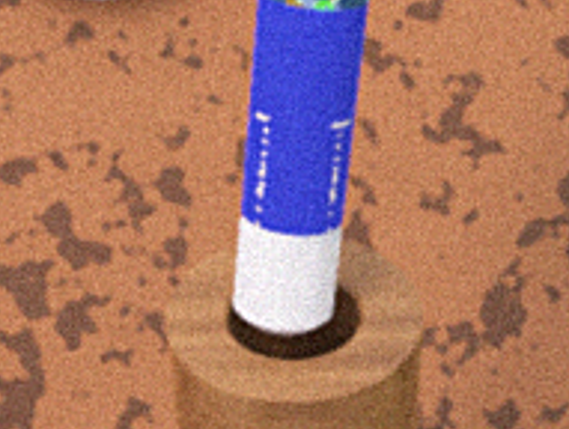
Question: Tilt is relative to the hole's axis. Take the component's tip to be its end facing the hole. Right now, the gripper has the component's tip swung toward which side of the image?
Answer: Left

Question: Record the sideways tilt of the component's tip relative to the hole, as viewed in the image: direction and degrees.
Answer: Left, 7°

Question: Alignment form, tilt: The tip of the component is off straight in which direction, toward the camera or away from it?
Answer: The tip is off straight by 12° toward the camera.

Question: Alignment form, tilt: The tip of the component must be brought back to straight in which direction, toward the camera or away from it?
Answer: The tip must be brought back 12° away from the camera.

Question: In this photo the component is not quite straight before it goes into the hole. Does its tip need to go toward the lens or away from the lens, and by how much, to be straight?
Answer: Away from the lens, 12°

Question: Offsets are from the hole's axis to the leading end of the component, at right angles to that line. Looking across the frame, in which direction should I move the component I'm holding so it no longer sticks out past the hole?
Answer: To the right.

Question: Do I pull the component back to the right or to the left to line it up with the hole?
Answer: right

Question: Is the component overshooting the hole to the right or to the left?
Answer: left

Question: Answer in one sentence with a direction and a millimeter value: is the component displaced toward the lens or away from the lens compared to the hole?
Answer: It is displaced 1 mm toward the lens.
